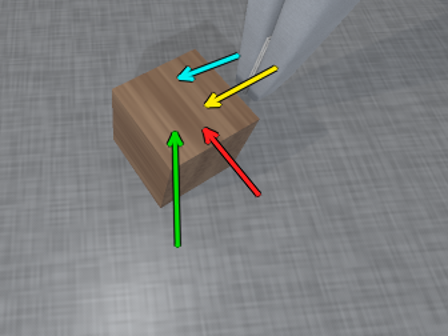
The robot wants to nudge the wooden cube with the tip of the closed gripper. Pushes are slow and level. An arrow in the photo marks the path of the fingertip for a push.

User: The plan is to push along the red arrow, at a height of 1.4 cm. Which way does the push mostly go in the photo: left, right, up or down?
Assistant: up

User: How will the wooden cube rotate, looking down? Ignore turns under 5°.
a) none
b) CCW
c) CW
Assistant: b
